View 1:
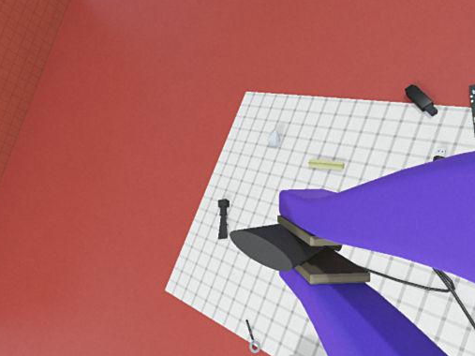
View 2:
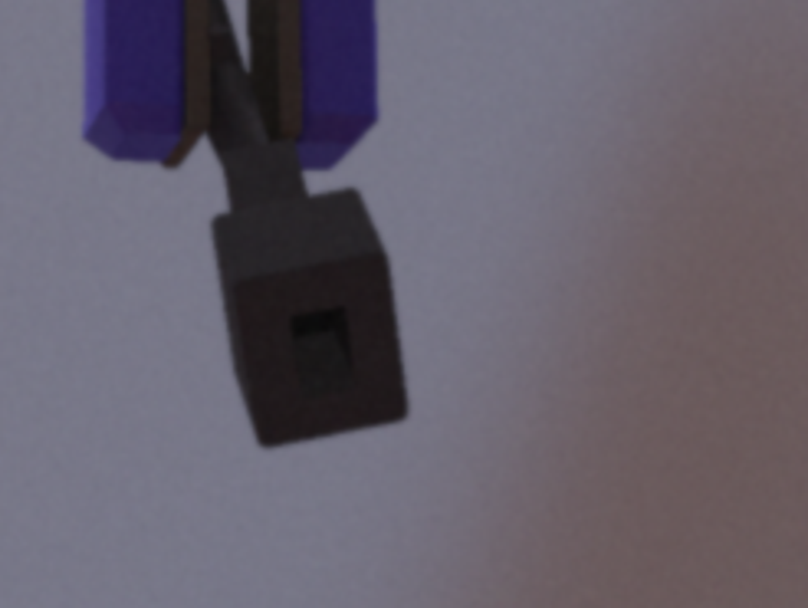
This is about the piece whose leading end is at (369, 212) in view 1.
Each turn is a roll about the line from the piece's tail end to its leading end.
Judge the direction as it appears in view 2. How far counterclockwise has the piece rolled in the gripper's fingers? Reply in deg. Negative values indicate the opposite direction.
16
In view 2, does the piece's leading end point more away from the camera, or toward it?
toward
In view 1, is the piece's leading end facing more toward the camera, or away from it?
away
